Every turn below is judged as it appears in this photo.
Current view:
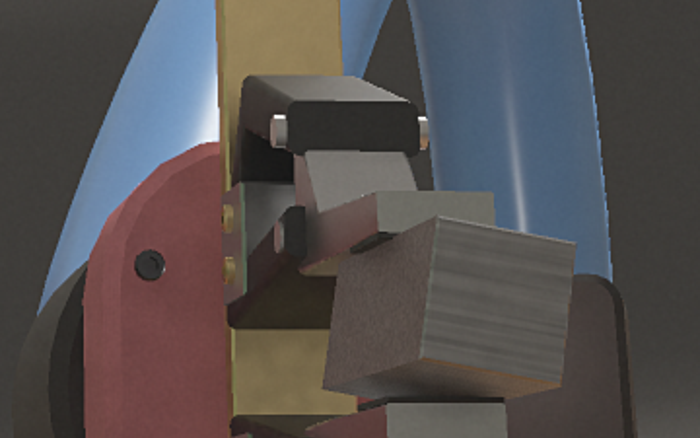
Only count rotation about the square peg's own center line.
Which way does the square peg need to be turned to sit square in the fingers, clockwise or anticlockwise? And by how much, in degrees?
anticlockwise, 10.3°
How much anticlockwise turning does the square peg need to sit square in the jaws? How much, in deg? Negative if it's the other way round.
10.3
